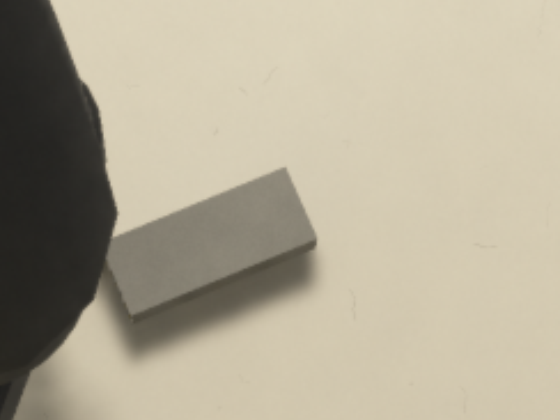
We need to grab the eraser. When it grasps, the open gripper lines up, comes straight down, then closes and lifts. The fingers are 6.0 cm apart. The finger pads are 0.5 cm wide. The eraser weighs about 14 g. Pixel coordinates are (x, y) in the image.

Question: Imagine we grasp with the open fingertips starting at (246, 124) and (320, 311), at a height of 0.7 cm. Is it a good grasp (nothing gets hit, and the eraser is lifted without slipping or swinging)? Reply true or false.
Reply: true
